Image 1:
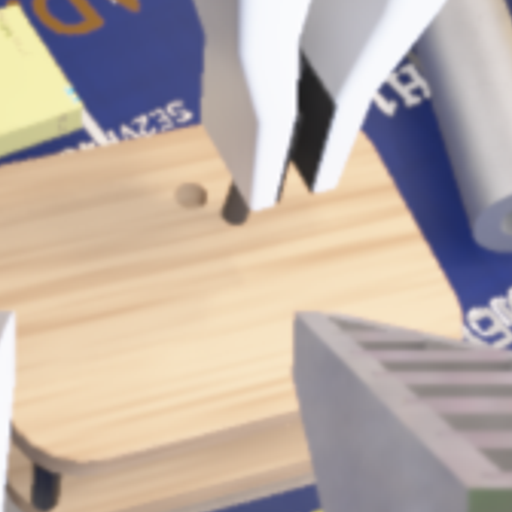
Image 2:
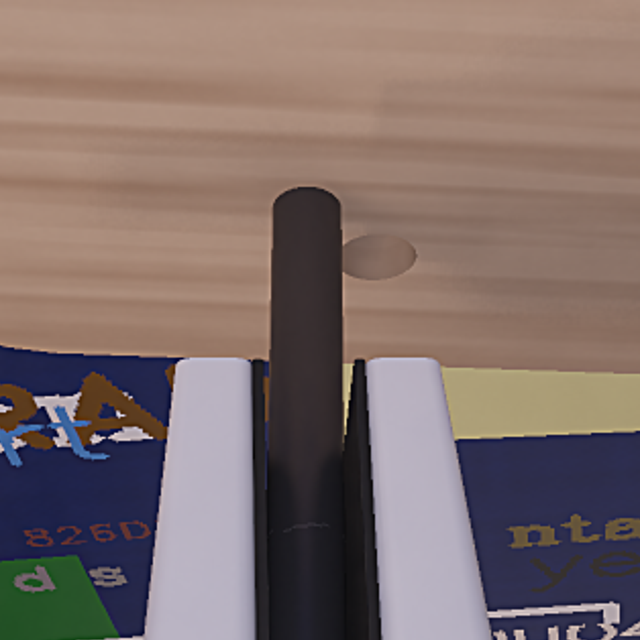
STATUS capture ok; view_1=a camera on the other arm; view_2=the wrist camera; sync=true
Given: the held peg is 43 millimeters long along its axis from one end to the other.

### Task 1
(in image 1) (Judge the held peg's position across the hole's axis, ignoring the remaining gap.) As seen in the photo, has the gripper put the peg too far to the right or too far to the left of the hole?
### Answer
It has put it too far to the right.
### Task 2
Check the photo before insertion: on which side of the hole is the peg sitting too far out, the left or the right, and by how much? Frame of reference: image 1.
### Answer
The right, 8.2 mm
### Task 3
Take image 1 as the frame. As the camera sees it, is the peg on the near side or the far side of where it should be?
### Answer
the near side
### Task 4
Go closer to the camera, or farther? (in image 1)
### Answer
Farther.
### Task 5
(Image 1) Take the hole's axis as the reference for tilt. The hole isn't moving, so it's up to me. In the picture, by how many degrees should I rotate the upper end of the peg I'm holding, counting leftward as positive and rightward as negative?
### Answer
4°
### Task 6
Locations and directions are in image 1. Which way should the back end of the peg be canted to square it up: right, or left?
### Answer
It should be canted left.
